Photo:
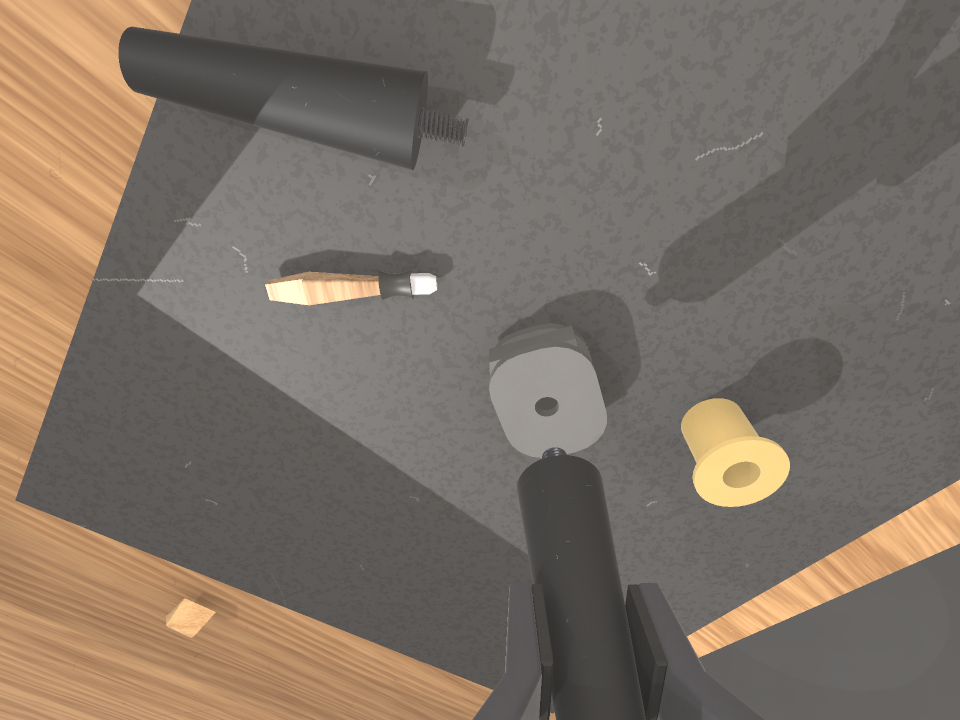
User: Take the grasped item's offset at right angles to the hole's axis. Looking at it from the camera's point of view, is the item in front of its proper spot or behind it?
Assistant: front

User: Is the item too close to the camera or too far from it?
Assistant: Too close
